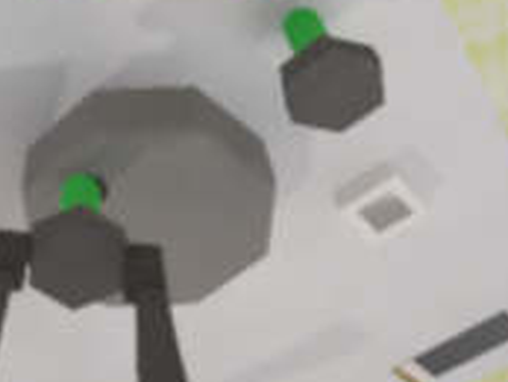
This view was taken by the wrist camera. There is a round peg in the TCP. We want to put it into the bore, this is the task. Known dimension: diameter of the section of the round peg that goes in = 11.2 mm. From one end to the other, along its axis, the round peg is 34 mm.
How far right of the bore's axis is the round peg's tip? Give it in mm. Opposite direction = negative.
-2.2
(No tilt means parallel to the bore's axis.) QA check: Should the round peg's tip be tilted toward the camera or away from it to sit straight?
The tip should be tilted 13° toward the camera.
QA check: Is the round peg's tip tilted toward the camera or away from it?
The tip is tilted 13° away from the camera.
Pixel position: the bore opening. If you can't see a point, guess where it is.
[87, 190]
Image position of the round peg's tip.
[80, 191]
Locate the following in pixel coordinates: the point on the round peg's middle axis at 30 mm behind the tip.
[77, 255]
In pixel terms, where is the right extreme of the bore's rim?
[108, 191]
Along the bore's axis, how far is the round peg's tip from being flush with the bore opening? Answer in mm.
1.7 mm
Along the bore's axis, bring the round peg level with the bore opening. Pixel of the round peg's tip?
[80, 187]
